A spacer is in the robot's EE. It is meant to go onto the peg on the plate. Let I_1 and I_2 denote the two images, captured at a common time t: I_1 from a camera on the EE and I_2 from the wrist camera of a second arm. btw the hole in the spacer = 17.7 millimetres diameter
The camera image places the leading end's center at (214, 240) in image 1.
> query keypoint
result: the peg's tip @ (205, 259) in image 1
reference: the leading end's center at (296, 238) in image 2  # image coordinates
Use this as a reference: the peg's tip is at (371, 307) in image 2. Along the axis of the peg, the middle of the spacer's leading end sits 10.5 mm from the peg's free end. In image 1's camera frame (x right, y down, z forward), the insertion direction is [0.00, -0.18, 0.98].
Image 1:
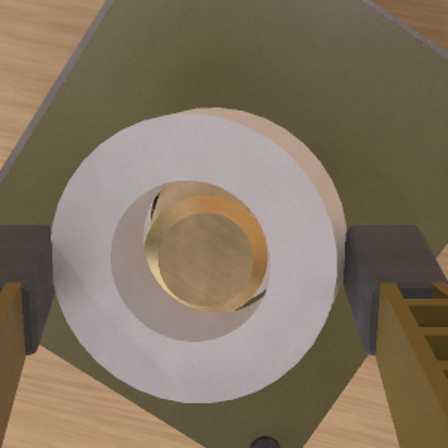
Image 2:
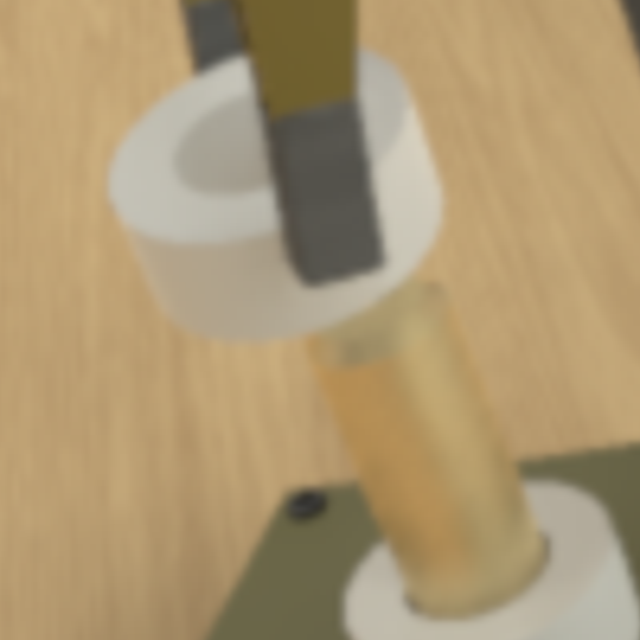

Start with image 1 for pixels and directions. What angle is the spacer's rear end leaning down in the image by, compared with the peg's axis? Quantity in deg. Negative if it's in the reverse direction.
0

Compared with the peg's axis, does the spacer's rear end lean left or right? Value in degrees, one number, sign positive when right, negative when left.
-12

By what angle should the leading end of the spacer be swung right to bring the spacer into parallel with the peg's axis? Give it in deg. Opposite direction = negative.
-12

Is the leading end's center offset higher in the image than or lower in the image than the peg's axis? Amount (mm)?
Higher, 4 mm

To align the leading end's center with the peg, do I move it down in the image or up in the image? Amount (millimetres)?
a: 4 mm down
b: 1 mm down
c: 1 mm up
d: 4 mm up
a
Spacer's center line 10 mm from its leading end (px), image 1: (196, 256)
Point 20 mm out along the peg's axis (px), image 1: (206, 294)
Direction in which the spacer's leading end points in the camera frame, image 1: [0.21, -0.18, 0.96]
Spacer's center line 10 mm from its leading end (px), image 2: (267, 165)
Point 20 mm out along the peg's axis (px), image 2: (305, 146)
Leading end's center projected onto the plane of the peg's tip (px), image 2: (331, 321)
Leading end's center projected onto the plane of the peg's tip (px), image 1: (213, 226)

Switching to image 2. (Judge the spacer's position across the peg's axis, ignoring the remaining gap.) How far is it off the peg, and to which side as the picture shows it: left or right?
4 mm to the left

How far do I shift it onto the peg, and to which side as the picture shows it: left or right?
4 mm to the right
